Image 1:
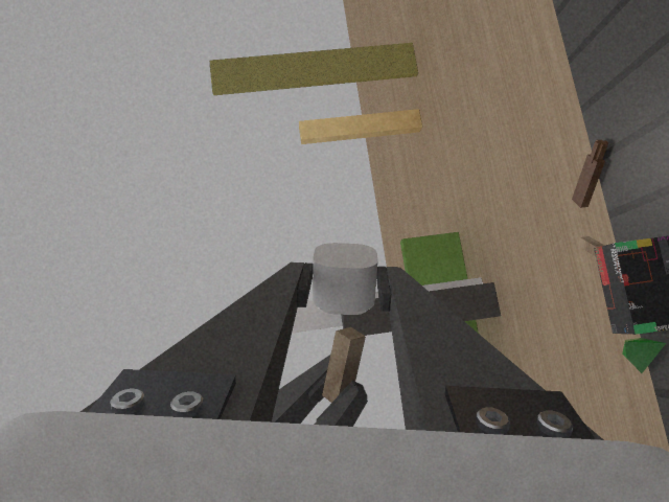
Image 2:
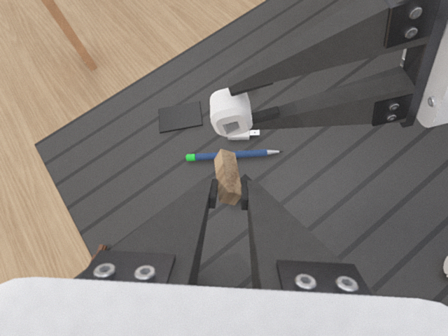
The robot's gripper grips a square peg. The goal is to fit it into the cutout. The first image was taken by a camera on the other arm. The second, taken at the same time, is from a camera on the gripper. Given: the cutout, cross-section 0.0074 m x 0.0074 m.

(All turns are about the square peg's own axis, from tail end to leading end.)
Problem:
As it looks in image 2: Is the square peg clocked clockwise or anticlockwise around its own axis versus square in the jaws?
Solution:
Clockwise

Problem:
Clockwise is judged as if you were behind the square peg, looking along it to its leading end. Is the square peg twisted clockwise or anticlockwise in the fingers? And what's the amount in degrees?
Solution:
Clockwise, 25 degrees

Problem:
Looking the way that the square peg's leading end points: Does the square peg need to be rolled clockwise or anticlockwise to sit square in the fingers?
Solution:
Anticlockwise
